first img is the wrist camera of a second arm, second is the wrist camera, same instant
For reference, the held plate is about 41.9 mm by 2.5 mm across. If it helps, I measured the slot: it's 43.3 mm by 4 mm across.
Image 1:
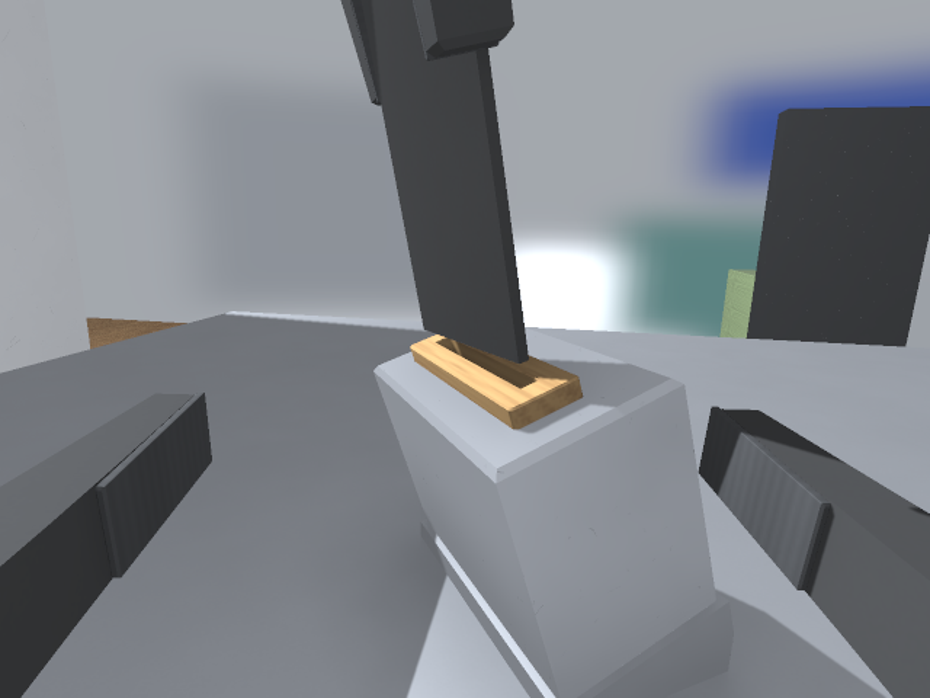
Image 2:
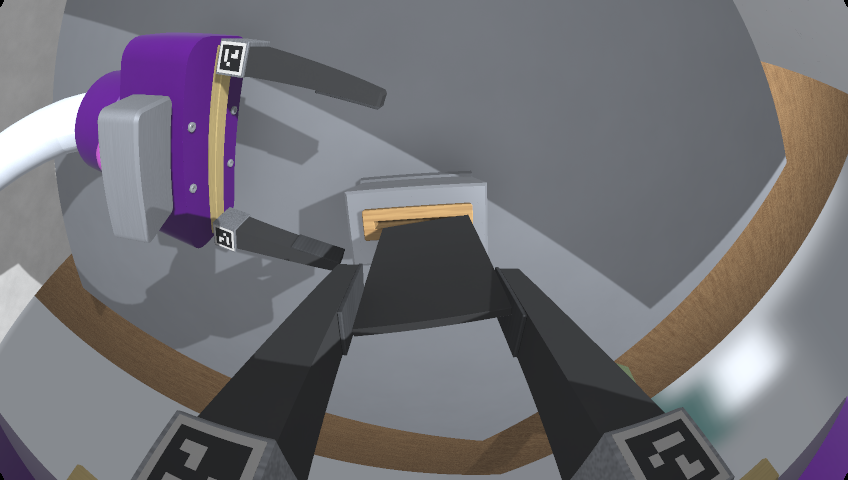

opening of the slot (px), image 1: (479, 358)
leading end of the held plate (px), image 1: (469, 343)
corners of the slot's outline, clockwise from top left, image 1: (435, 342), (449, 336), (538, 379), (520, 388)
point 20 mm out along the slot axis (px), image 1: (455, 273)
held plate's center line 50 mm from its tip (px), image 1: (430, 109)
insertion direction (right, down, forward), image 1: [0.27, 0.90, 0.34]
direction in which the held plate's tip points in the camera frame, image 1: [0.17, 0.94, 0.31]
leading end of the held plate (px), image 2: (425, 223)
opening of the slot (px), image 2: (417, 222)
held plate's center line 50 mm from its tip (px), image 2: (428, 274)
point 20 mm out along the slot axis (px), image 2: (417, 232)
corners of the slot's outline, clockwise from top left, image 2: (373, 221), (461, 216), (461, 223), (374, 229)
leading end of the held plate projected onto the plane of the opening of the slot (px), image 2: (425, 222)
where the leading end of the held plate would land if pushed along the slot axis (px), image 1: (472, 354)
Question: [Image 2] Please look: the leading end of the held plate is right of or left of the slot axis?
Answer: right
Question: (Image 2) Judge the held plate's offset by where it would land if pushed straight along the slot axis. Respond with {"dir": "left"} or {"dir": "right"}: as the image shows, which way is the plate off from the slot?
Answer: {"dir": "right"}
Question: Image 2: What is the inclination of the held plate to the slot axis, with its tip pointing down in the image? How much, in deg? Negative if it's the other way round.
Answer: -7
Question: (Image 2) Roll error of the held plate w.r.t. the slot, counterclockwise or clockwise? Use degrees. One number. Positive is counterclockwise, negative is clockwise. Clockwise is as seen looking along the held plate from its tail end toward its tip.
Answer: +6
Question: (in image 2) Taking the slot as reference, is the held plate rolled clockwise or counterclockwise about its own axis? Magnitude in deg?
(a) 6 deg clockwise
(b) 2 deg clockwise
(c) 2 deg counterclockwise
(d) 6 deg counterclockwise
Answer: d
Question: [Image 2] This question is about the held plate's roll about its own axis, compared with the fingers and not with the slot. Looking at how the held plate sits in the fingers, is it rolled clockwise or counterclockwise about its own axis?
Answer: counterclockwise
